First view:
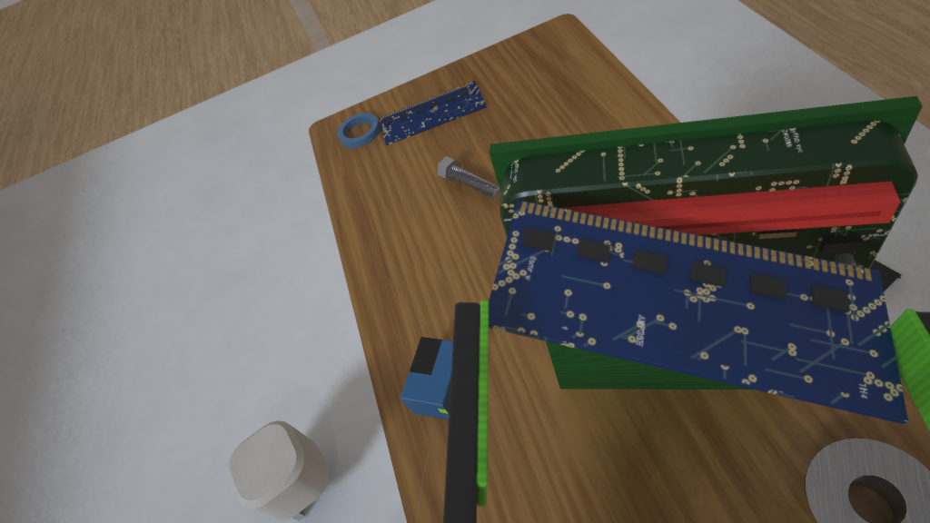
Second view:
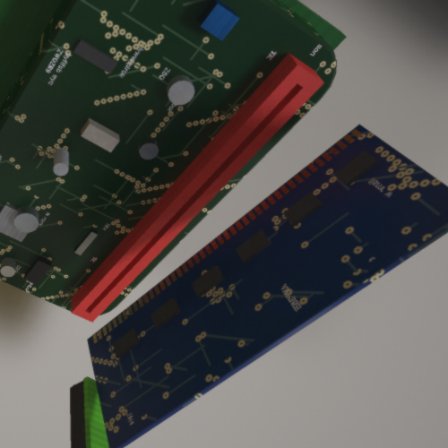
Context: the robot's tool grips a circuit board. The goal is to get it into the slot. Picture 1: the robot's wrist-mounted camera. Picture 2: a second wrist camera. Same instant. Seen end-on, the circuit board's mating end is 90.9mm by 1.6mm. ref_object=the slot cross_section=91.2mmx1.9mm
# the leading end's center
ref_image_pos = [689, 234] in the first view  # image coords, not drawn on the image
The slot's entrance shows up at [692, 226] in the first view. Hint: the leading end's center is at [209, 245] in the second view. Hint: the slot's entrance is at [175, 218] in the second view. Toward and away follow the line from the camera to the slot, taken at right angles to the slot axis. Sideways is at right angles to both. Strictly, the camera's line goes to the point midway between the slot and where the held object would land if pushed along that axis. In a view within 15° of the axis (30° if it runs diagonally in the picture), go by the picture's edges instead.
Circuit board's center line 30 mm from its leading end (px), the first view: [684, 333]
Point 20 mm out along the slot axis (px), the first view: [701, 286]
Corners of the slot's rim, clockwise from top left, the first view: [536, 235], [872, 211], [870, 216], [537, 238]
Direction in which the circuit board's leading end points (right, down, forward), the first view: [0.26, -0.78, 0.57]
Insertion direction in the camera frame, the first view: [0.10, -0.81, 0.57]
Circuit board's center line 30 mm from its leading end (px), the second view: [251, 318]
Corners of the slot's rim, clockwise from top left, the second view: [290, 90], [296, 94], [92, 309], [87, 307]
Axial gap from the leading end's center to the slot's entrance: 9.0 mm
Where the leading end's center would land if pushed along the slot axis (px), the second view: [203, 224]
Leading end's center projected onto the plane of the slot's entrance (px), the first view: [685, 208]
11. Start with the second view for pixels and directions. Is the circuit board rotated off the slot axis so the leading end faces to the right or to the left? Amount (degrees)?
Left, 9°
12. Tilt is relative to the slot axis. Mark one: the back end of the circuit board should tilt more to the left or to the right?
left
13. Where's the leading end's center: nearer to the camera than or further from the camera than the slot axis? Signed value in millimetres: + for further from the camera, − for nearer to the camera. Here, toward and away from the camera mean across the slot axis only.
4.7
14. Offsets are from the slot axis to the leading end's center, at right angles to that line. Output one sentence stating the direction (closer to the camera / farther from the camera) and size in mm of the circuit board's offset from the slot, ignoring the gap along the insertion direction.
The circuit board is 4.7 mm farther from the camera.
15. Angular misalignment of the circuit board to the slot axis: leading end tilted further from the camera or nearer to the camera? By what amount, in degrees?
Further, 3°
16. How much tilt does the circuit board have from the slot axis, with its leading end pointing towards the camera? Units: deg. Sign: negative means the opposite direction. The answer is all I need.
-3
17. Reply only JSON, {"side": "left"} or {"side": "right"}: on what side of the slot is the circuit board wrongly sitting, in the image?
{"side": "right"}
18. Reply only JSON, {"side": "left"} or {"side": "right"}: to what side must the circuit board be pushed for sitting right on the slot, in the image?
{"side": "left"}
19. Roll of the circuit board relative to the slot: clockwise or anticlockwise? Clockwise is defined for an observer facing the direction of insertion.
Clockwise
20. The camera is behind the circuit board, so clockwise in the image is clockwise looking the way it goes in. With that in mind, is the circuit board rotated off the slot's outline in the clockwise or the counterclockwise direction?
It's rotated off in the clockwise direction.
